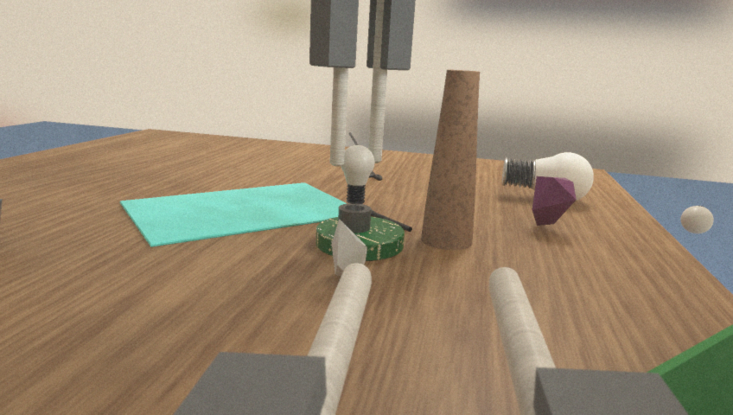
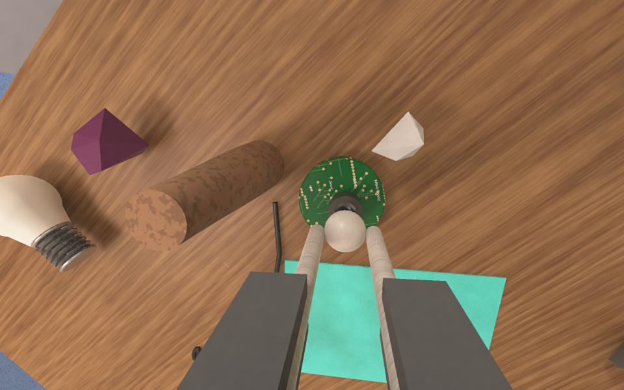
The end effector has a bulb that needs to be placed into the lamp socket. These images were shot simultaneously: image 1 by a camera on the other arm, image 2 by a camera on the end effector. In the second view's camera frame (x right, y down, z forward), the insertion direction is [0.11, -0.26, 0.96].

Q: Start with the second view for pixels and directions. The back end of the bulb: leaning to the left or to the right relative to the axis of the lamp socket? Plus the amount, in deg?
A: 0°
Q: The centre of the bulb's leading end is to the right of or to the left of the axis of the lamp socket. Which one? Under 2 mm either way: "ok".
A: ok
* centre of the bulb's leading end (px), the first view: (355, 201)
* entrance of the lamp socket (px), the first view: (354, 207)
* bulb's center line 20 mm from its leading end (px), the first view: (357, 170)
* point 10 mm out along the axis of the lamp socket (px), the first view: (355, 192)
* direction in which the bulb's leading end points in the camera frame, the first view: [-0.06, 0.96, 0.27]
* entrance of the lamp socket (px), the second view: (345, 212)
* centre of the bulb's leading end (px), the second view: (345, 214)
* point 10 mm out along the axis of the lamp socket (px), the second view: (345, 218)
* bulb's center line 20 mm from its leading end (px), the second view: (345, 227)
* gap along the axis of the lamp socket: 4 mm
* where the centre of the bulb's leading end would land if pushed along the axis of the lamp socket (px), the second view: (345, 212)
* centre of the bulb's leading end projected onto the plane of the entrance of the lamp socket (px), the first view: (355, 207)
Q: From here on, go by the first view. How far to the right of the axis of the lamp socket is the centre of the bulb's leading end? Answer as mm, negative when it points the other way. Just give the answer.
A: 0
